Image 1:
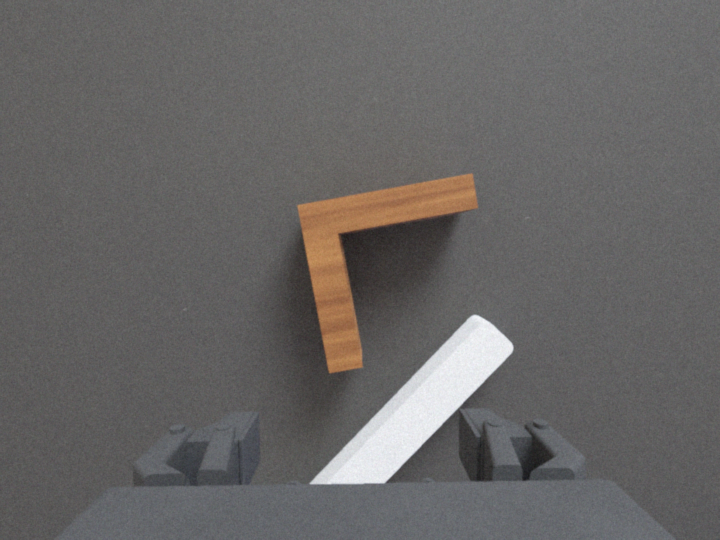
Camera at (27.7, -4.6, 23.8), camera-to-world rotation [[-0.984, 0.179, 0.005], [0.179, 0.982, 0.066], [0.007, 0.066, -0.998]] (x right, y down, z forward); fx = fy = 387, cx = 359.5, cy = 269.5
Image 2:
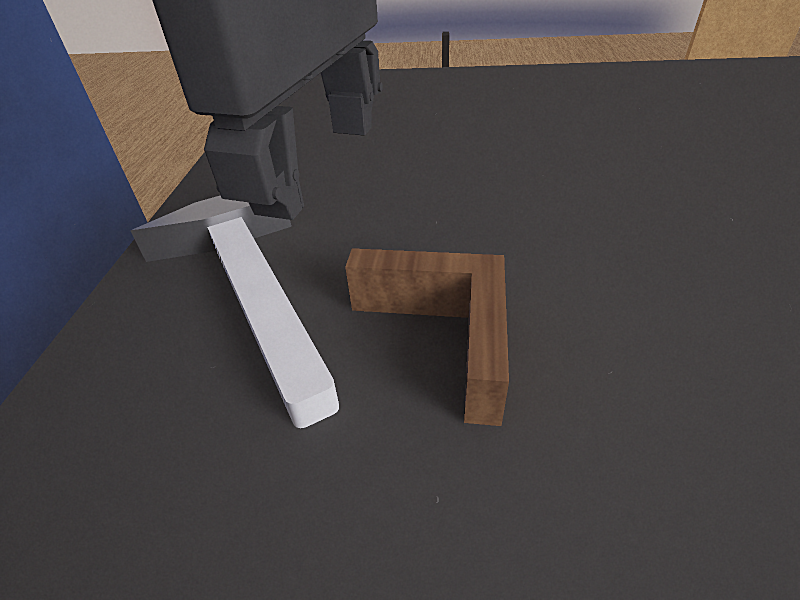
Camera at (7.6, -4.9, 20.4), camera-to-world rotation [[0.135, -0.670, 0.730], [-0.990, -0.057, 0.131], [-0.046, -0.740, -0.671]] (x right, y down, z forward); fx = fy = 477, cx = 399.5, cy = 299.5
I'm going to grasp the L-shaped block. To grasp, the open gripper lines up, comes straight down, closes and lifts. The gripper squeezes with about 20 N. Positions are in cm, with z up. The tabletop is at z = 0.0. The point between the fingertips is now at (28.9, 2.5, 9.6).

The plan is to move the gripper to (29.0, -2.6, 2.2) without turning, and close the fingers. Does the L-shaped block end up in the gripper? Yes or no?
Yes
